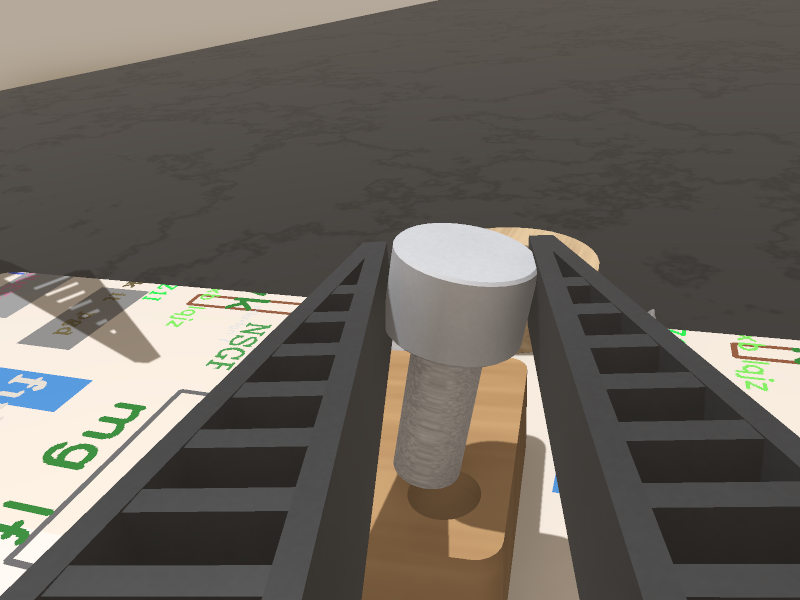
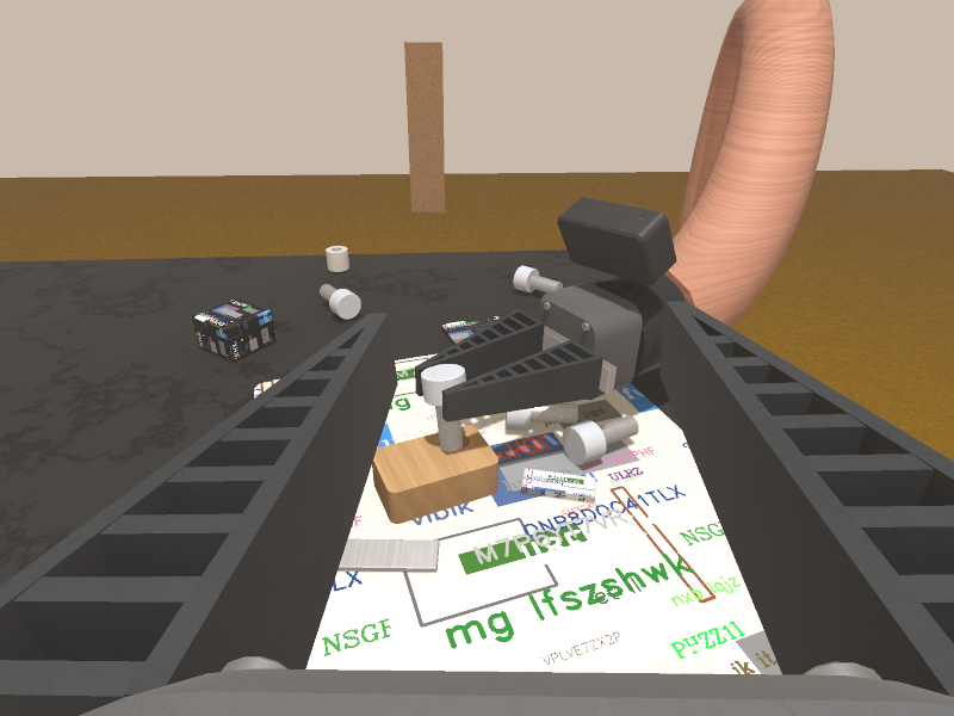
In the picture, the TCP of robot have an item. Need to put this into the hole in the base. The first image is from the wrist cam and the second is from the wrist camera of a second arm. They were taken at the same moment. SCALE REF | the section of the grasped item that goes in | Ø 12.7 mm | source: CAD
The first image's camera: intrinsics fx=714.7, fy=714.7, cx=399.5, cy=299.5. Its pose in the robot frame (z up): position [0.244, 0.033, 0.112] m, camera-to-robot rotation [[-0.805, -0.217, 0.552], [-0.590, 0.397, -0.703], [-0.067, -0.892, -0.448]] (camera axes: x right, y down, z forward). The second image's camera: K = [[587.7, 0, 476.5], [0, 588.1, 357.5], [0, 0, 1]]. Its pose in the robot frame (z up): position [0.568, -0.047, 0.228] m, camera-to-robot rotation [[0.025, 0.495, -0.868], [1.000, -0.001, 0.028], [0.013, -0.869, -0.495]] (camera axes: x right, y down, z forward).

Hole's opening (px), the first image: (444, 493)
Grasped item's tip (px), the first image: (426, 465)
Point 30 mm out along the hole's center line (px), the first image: (437, 351)
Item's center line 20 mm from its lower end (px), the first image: (443, 377)
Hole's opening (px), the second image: (457, 441)
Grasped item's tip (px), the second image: (451, 445)
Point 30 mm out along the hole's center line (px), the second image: (457, 396)
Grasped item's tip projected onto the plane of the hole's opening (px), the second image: (451, 447)
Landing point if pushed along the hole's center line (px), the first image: (427, 471)

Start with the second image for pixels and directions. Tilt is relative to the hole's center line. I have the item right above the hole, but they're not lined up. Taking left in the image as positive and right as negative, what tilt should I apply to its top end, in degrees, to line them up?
-6°

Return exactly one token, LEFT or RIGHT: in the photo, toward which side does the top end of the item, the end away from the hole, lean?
LEFT

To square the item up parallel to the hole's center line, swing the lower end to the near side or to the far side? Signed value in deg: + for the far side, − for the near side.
10

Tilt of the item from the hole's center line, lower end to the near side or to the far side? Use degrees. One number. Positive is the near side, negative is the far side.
10

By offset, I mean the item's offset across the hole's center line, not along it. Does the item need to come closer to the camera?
No.

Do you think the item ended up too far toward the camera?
Yes

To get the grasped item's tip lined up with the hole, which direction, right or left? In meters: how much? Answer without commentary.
Right, 0.0034 m
